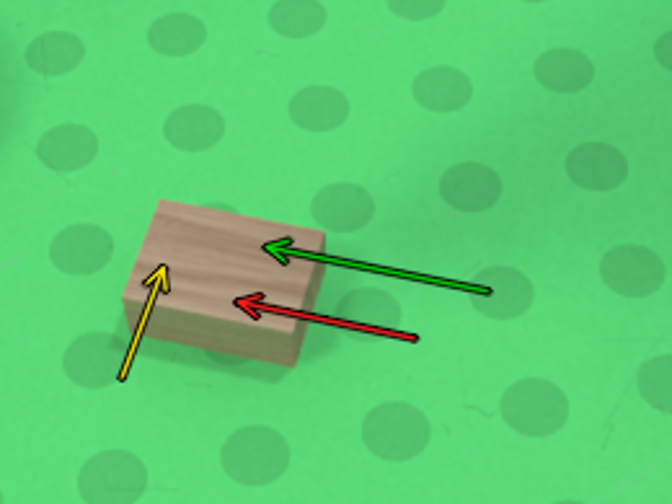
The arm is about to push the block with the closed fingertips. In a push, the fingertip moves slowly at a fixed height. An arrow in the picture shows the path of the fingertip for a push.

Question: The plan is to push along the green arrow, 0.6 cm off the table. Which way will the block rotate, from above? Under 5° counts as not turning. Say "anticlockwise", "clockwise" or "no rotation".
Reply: anticlockwise

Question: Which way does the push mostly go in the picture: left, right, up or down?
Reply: left

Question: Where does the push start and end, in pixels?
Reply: From [488, 291] to [266, 247]
